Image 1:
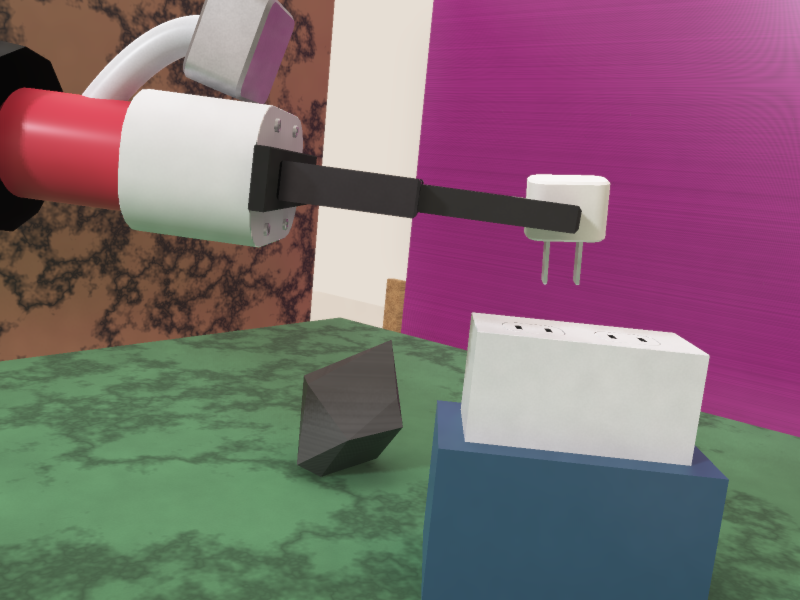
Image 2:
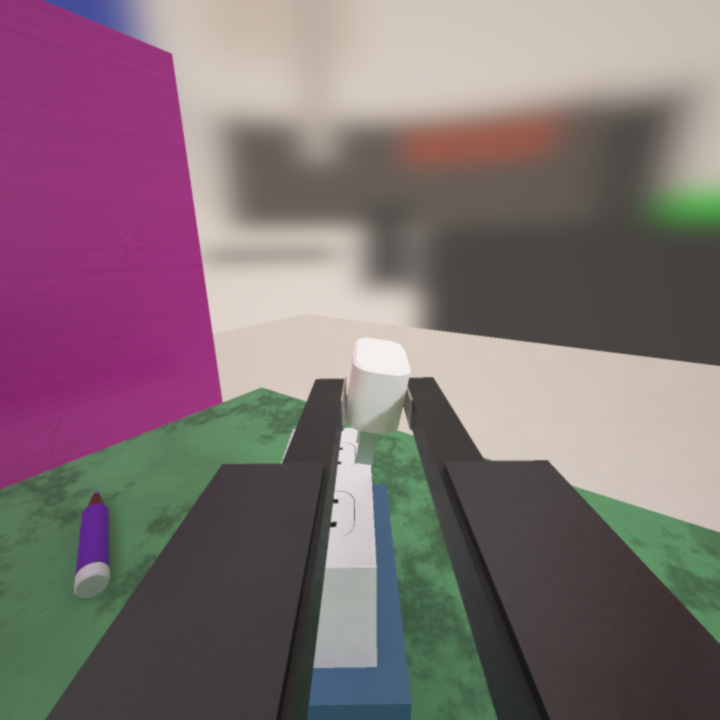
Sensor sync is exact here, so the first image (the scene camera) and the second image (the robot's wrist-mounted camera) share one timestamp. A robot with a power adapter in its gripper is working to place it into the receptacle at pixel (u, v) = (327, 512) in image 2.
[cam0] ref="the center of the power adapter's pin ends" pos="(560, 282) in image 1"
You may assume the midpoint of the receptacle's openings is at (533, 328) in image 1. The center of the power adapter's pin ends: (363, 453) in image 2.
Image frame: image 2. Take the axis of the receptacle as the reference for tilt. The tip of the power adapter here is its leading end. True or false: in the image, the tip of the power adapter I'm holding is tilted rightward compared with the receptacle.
False
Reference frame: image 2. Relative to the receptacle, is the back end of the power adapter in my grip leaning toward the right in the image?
Yes
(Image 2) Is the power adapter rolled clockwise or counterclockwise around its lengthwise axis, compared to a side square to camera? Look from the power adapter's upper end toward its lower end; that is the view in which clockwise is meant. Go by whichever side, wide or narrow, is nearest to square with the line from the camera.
counterclockwise
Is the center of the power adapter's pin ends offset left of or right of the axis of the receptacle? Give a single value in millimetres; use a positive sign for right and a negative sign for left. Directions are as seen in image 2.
14.6
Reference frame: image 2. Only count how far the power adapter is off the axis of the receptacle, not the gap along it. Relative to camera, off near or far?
Far
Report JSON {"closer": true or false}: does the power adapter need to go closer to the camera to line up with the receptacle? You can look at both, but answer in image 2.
{"closer": true}
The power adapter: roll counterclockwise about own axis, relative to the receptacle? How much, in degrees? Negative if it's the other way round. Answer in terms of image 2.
-0.5
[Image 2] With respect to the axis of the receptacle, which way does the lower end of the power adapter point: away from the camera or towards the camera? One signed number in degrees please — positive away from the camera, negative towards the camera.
5.1
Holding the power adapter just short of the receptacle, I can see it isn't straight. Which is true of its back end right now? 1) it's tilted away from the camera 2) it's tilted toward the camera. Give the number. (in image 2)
2
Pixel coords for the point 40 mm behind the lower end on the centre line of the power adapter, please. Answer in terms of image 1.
(567, 183)
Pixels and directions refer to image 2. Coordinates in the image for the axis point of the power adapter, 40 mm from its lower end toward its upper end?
(380, 358)
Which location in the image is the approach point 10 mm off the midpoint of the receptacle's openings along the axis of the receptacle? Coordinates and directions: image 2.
(326, 490)
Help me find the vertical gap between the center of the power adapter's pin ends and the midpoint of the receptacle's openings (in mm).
22.5 mm
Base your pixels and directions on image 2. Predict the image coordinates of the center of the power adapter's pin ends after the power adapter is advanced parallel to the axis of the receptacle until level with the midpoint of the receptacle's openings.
(364, 501)
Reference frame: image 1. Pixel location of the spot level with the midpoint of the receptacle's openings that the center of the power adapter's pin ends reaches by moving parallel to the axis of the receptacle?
(552, 337)
